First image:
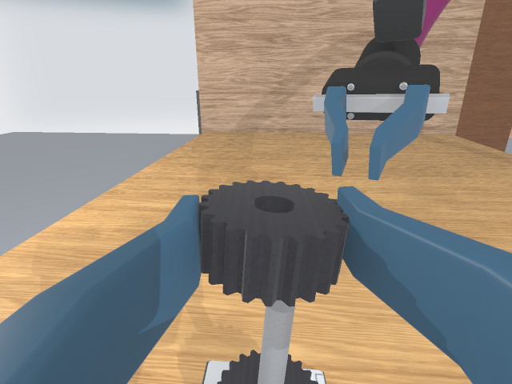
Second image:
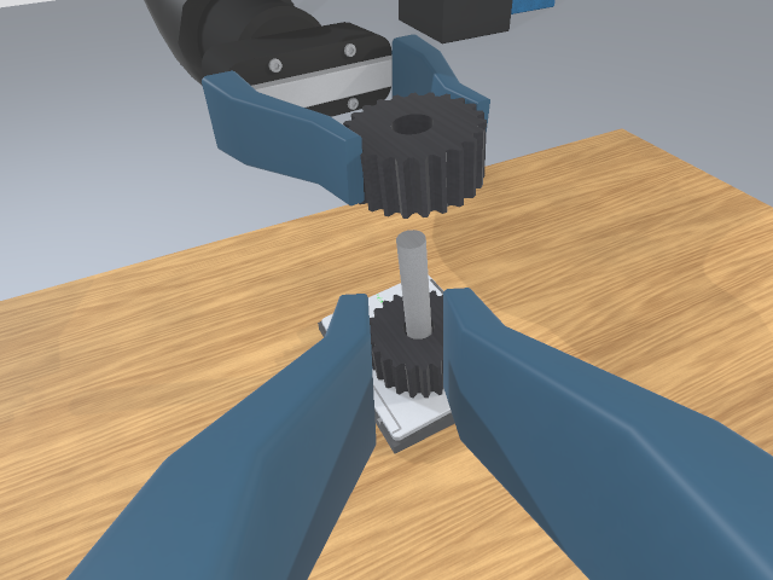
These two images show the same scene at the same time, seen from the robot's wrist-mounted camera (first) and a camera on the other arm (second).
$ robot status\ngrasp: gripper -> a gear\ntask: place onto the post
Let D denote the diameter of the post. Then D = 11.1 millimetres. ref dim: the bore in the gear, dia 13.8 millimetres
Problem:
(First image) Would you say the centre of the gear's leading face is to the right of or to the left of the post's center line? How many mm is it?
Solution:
left, 6.0 mm
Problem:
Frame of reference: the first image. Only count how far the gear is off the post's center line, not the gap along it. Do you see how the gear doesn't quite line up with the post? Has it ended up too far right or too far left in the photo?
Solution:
It's ended up too far left.
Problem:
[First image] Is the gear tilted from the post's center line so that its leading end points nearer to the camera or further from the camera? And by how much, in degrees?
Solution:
0°
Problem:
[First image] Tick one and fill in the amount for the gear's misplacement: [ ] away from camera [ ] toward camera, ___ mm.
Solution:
Toward camera, 4.8 mm
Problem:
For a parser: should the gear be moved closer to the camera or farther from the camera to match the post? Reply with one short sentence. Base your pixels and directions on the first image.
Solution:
It should be moved farther from the camera.
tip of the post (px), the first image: [280, 302]
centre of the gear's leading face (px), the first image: [268, 258]
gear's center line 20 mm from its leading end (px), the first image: [274, 204]
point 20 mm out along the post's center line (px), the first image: [286, 256]
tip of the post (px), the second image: [410, 239]
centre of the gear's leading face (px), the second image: [416, 178]
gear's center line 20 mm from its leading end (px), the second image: [412, 124]
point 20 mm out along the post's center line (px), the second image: [406, 193]
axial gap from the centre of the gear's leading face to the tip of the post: 21.5 mm
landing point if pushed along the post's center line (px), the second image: [419, 227]
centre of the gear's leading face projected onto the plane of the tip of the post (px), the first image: [263, 308]
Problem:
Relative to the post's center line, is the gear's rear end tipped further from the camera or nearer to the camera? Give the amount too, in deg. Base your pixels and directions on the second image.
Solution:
0°
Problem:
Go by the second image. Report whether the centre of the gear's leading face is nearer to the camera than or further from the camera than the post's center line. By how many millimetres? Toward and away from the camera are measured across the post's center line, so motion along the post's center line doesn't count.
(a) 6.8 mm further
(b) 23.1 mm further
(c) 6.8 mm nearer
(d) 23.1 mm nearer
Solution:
a
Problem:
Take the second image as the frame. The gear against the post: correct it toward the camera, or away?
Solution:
toward the camera
